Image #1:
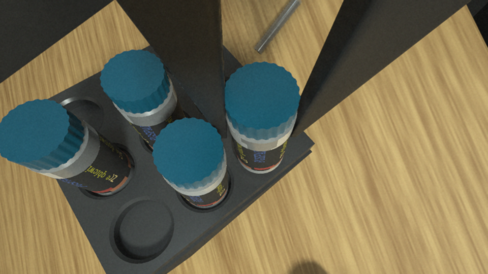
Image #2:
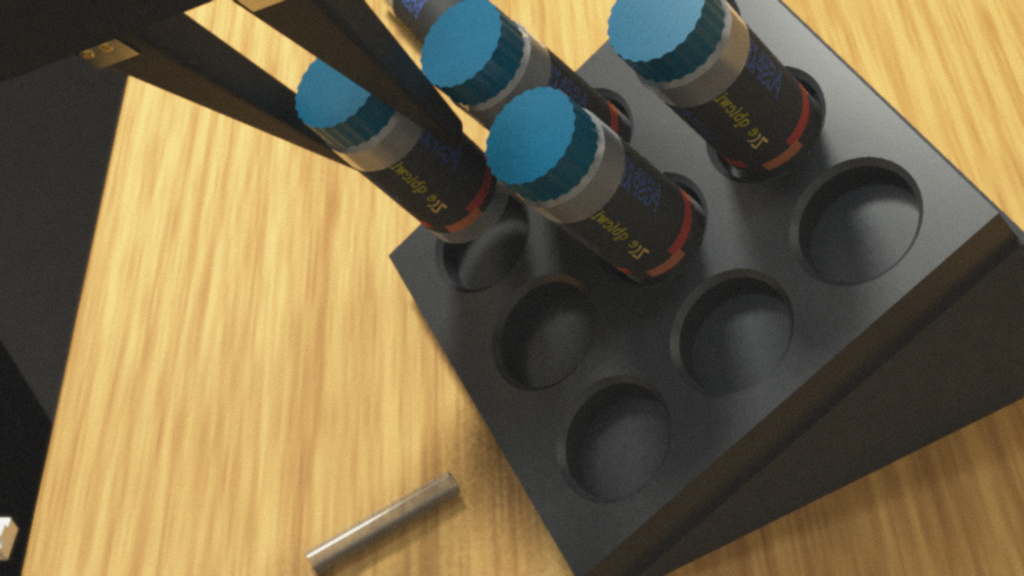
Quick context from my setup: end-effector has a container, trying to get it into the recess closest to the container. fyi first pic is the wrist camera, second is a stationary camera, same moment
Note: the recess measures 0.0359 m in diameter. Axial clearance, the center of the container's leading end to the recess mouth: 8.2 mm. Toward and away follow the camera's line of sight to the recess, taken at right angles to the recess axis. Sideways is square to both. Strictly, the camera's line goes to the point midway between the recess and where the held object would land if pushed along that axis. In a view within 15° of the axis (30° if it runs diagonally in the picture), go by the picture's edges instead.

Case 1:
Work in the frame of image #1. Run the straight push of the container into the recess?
Not yet. Swing the container's tail end 4 deg right and 4 deg away from the camera, pivoting on its leading end. Shift the container 2 mm left and 9 mm away from the camera. Then guide it straight in.
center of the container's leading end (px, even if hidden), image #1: (259, 151)
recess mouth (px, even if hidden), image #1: (258, 142)
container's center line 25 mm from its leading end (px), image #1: (260, 139)
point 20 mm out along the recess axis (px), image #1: (261, 131)
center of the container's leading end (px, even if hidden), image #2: (470, 204)
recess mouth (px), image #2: (481, 238)
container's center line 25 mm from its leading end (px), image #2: (432, 169)
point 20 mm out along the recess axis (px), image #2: (446, 215)
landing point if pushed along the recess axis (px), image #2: (484, 213)
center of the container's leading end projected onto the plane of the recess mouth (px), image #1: (258, 155)
